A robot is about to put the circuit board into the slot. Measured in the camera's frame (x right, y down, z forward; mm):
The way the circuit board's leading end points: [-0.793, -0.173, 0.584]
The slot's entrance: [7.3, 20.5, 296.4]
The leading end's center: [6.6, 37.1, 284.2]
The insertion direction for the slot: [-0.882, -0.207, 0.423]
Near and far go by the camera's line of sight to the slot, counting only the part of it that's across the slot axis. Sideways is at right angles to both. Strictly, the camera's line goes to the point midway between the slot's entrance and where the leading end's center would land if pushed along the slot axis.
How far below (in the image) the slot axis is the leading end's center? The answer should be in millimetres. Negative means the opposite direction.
+17.2
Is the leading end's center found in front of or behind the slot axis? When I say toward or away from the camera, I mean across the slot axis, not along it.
In front
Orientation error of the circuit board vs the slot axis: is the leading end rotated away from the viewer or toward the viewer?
Away
